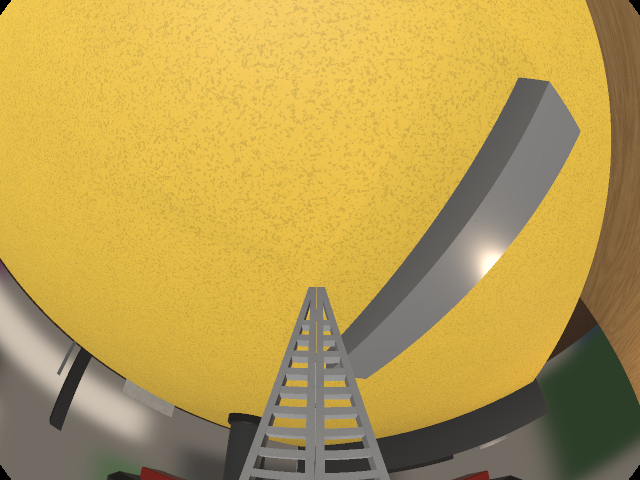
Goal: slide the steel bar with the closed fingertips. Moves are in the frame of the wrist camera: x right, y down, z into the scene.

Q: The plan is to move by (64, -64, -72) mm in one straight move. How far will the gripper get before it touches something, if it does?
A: All the way

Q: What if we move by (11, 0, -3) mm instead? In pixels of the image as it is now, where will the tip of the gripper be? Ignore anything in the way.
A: (334, 289)

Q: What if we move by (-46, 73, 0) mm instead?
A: (252, 386)
